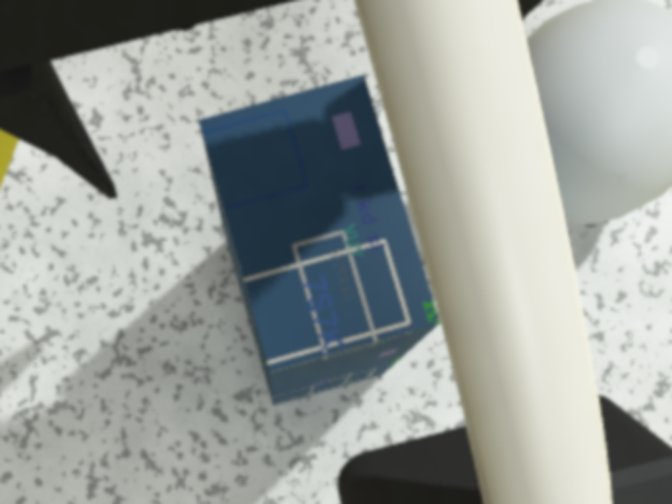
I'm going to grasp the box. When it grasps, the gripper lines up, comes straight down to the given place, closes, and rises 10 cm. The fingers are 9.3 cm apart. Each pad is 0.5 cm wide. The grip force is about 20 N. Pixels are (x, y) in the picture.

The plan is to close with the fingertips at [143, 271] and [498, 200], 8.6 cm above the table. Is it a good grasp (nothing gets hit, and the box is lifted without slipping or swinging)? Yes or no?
Yes
